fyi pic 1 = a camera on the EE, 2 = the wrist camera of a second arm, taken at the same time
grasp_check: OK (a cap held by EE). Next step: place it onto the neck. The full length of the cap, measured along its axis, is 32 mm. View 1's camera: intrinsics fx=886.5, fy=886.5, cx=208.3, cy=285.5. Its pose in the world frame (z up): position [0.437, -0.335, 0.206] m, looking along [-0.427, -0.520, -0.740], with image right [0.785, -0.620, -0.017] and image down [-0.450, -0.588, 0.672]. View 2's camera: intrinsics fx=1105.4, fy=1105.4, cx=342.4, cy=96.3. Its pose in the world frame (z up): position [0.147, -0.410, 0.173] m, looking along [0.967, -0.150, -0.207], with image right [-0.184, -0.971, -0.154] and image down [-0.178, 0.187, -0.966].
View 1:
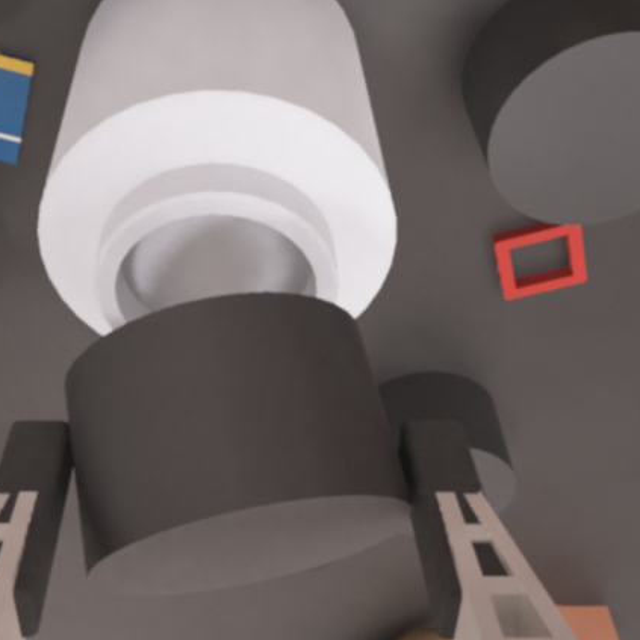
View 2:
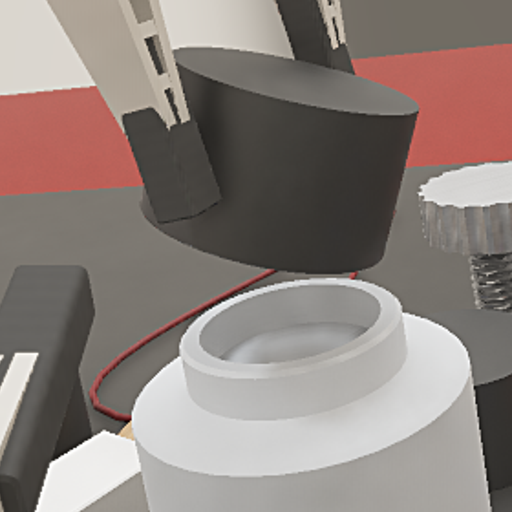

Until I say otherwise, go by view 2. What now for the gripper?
Swing the cap's rear end 22° left, pivoting on its leading end. Shift the cap 0.2 cm right and 0.1 cm closer to the camera. Then guide it straight on.
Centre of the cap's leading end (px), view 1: x=213, y=366
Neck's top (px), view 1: x=215, y=294
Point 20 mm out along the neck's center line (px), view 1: x=214, y=371
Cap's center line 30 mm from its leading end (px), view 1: x=250, y=539
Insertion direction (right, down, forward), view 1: [0.02, -0.67, 0.74]
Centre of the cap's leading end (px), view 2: x=263, y=226
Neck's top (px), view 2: x=290, y=321
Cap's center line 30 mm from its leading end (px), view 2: x=294, y=87
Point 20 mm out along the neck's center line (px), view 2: x=274, y=231
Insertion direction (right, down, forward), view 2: [0.15, 0.97, 0.21]
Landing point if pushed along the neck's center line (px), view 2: x=280, y=320
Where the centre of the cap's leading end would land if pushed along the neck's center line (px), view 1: x=215, y=284
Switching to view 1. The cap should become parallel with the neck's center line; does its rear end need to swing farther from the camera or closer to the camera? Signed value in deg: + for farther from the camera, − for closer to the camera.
-18
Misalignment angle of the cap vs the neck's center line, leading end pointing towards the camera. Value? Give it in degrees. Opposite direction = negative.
18
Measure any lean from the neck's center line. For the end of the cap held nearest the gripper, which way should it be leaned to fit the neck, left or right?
left
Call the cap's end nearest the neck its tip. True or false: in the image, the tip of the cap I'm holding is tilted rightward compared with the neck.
False
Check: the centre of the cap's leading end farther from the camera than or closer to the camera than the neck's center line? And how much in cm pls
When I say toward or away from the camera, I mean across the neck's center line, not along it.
Closer, 0.2 cm
